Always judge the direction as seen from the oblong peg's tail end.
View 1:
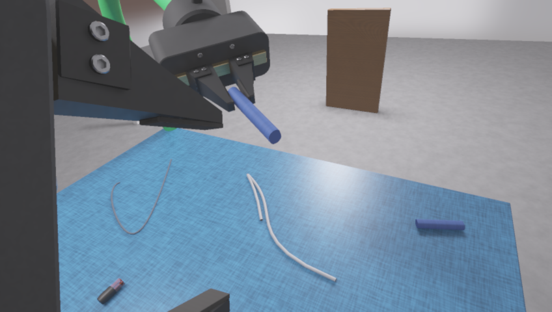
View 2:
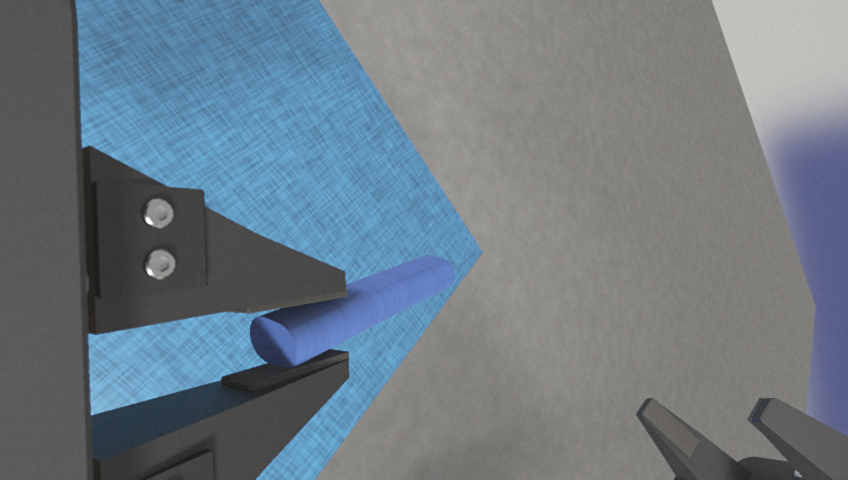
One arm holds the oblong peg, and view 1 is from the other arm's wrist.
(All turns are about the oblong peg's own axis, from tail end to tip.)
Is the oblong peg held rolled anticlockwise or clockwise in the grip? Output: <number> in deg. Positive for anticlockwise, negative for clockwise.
-13
